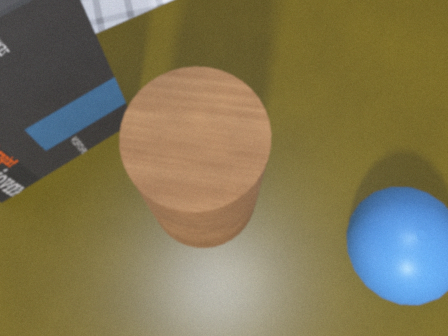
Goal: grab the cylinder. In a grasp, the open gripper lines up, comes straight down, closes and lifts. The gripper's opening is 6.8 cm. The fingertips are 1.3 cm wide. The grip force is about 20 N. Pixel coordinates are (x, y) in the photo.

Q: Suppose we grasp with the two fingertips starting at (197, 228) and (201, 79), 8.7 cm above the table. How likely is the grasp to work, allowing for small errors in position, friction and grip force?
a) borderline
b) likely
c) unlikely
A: b
